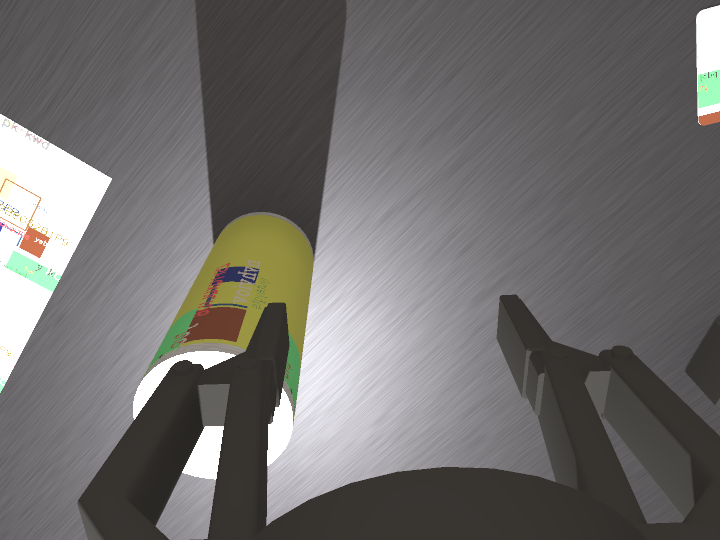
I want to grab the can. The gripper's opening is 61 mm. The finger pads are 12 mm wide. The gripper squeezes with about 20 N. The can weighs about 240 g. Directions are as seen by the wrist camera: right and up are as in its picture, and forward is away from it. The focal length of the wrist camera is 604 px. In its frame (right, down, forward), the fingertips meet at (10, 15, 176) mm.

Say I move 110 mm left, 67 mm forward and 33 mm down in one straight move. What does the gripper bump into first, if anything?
The can

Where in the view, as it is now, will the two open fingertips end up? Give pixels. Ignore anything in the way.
(33, 391) and (185, 385)

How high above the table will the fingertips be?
95 mm

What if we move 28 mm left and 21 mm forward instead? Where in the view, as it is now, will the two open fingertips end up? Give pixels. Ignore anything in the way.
(210, 318) and (397, 312)

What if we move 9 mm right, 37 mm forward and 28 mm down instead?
(326, 394) and (499, 388)
